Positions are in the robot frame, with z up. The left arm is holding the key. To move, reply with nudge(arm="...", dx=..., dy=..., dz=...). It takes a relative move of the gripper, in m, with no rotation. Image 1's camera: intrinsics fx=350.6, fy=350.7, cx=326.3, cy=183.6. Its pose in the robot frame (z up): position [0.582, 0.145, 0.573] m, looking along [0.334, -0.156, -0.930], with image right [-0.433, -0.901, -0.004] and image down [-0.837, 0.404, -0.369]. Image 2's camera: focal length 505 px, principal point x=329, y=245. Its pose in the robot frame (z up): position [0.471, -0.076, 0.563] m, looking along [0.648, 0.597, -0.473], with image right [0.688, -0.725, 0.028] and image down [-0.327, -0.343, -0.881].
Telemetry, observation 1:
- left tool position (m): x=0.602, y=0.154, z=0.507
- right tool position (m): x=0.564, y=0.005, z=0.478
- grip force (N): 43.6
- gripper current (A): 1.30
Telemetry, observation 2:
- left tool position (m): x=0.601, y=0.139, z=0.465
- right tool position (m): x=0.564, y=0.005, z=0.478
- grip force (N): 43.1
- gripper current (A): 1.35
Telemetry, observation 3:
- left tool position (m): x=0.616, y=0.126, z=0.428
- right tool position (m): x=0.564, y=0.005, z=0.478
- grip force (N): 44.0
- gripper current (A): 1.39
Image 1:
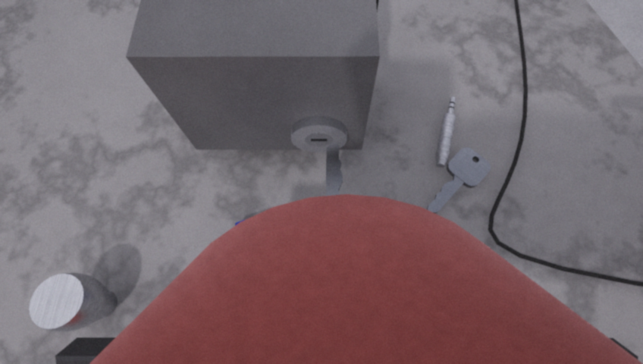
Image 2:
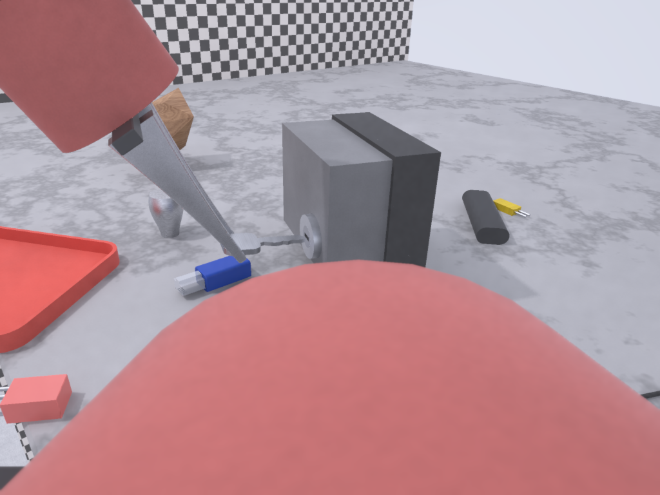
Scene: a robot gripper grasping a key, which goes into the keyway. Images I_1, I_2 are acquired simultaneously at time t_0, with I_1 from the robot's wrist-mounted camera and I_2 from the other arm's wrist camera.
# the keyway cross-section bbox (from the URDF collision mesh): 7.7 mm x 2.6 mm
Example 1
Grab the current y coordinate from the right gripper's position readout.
0.005
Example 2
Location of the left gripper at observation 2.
x=0.601, y=0.139, z=0.465
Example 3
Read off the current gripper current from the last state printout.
1.39 A
